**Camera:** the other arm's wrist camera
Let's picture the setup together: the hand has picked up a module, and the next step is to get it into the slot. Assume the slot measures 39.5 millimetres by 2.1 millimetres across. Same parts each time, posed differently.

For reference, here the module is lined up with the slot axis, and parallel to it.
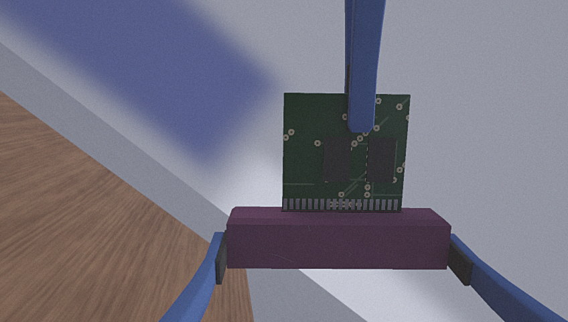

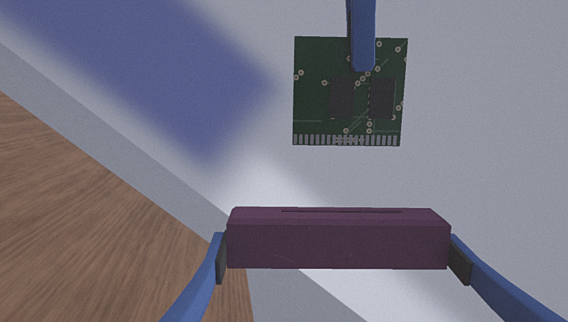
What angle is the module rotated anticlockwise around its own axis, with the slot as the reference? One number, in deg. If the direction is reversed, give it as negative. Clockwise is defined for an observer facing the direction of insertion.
0.2
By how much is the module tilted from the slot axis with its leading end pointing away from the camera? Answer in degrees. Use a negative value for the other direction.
0.0
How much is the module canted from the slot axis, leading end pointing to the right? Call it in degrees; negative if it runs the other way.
0.0
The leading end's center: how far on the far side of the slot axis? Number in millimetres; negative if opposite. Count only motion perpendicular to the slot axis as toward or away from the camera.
17.3

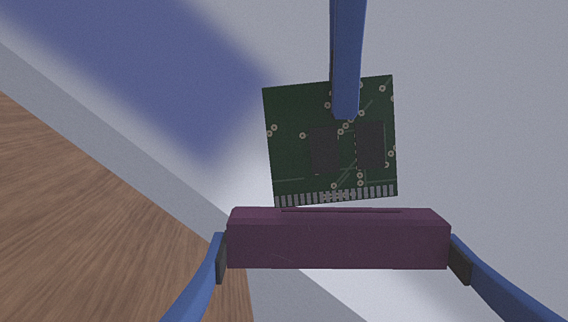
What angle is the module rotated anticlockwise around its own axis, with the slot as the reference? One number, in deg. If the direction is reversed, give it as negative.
0.0
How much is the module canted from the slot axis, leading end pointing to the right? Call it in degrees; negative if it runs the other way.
6.6
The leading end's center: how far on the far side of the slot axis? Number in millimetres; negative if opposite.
-3.7

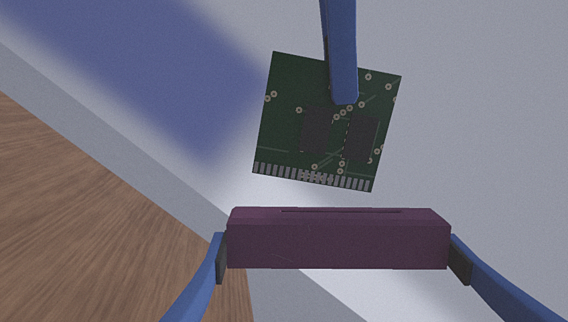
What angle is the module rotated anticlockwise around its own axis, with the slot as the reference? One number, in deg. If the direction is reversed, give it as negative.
1.4
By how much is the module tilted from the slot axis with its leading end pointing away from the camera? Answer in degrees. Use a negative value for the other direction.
2.9
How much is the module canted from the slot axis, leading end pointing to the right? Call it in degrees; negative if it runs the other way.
-10.2
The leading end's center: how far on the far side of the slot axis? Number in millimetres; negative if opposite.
-2.0
